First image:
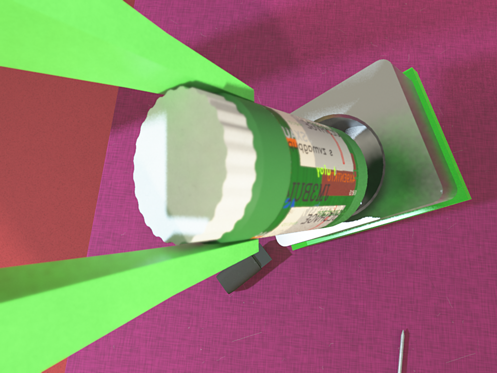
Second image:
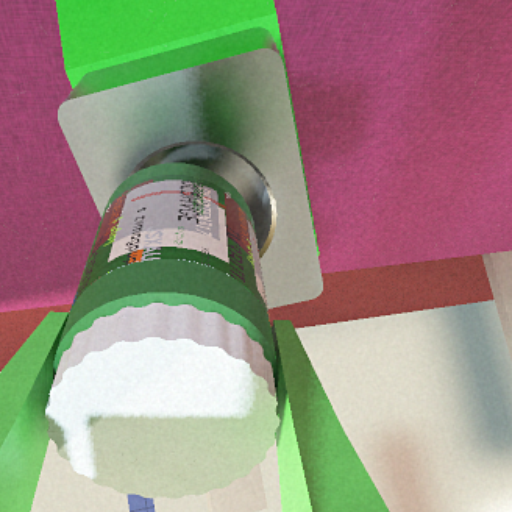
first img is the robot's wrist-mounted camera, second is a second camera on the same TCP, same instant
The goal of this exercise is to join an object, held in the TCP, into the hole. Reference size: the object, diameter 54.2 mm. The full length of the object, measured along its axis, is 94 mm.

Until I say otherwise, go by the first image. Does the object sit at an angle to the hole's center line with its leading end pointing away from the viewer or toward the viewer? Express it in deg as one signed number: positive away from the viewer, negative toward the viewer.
-1
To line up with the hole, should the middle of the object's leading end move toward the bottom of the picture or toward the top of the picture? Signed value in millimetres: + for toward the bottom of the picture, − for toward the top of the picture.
-6.5
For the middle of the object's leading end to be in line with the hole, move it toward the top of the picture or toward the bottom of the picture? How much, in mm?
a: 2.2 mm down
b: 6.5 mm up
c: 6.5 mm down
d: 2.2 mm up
b
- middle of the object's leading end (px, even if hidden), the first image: (319, 177)
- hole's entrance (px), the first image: (331, 166)
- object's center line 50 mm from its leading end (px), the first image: (259, 172)
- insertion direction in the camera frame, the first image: [0.65, 0.00, 0.76]
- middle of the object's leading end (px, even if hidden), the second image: (179, 234)
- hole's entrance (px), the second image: (198, 219)
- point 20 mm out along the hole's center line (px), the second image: (197, 245)
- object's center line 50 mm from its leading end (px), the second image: (173, 314)
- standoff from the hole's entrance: 13.6 mm
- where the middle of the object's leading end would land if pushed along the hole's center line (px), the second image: (181, 217)
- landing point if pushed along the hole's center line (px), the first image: (331, 178)
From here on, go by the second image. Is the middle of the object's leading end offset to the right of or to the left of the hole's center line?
left
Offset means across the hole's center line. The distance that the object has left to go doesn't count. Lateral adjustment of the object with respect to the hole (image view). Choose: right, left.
Right
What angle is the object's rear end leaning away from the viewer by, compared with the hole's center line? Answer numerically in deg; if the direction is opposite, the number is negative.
-1
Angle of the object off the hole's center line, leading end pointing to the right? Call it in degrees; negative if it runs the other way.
-1
